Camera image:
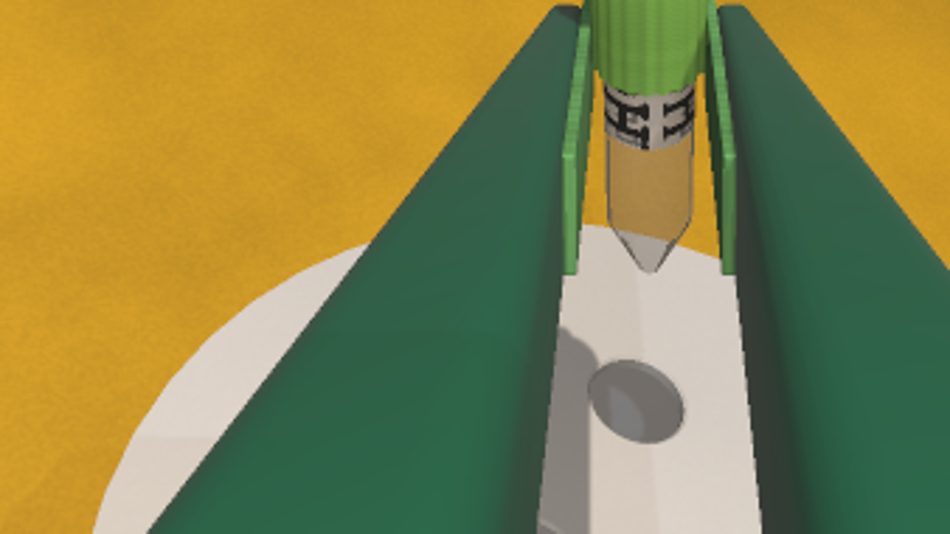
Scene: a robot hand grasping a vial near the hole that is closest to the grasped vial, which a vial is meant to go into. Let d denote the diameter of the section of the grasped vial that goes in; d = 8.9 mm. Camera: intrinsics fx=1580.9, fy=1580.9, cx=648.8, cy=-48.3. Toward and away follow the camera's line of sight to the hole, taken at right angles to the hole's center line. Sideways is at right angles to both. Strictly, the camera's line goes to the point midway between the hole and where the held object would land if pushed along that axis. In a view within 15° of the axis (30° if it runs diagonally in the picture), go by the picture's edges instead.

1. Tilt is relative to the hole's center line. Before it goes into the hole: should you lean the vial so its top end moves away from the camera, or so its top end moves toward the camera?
away

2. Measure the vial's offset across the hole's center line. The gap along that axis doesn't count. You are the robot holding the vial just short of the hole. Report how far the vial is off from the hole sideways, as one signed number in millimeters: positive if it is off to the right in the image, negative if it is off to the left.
-5.5 mm

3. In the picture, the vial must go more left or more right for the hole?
More right

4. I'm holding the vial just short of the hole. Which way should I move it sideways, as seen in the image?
Right.

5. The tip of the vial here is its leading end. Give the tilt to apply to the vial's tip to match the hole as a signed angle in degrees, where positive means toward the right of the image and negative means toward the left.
-17°
